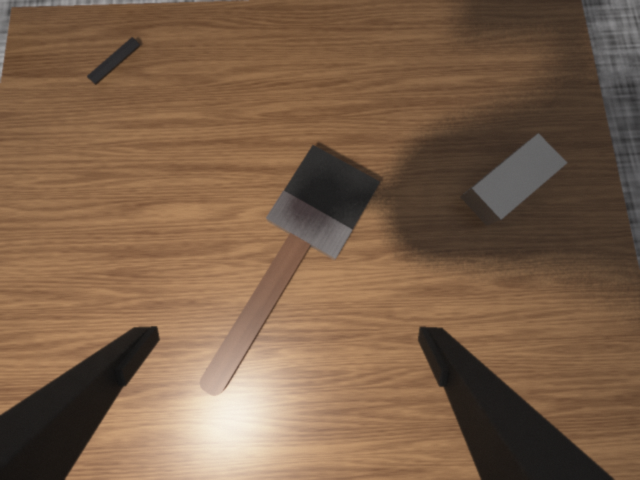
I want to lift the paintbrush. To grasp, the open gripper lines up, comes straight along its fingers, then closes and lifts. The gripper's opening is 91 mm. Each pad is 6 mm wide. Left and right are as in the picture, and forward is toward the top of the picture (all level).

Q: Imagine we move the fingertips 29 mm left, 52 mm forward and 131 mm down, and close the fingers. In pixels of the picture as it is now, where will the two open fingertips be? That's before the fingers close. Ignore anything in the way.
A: [208, 246] and [325, 246]

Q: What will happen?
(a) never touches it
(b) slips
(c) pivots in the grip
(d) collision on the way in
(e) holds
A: d
